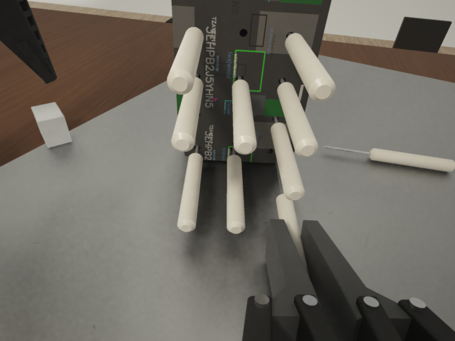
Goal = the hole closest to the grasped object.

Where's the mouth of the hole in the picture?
(270, 151)
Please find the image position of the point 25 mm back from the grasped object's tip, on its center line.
(281, 184)
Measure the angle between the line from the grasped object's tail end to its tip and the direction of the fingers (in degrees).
21 degrees
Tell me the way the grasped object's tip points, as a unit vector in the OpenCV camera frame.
[0.01, -0.63, 0.77]
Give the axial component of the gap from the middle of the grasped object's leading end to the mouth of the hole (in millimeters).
7.1 mm
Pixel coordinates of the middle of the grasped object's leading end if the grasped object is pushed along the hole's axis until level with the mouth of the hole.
(275, 153)
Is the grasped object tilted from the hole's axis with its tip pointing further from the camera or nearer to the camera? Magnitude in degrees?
nearer, 1 degree
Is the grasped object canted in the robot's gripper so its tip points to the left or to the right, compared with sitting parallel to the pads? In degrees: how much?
right, 1 degree
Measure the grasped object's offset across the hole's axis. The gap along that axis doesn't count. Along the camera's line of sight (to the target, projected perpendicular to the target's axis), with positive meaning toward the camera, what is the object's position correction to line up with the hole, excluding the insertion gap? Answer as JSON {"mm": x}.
{"mm": 3.2}
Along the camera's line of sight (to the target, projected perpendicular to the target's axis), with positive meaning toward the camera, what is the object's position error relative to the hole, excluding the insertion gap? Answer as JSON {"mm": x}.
{"mm": -3.2}
